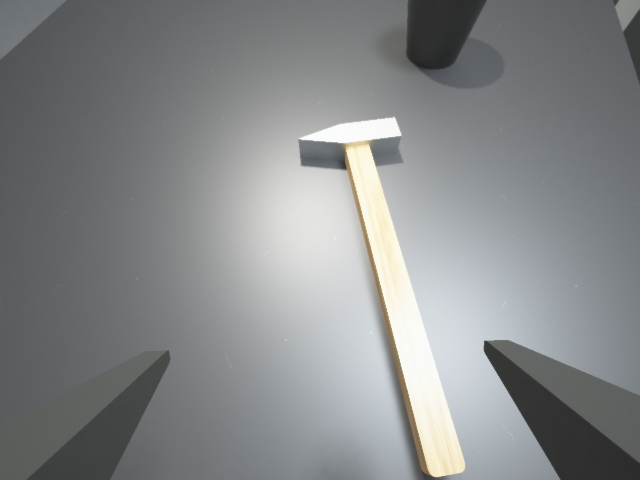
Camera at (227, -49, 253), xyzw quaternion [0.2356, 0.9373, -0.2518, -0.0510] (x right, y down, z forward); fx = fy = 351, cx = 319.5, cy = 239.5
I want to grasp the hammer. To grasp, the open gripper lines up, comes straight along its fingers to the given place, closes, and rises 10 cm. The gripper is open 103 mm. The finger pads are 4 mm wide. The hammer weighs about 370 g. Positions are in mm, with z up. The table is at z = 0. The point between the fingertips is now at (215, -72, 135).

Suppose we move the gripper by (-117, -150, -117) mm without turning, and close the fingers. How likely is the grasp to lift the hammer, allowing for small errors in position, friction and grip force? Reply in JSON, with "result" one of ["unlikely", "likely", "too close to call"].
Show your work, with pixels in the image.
Open fingertips: (305, 163) and (422, 159)
Their height above the table: 18 mm
Way in: clear.
The fingers overlap it by 2 mm from their tips.
Width at the pads: 21 mm
Once gripped, the pads press on it about 10° from head-on.
Weight: about 370 g
Center of mass: (361, 157)
The pads can hold that.
Answer: {"result": "likely"}
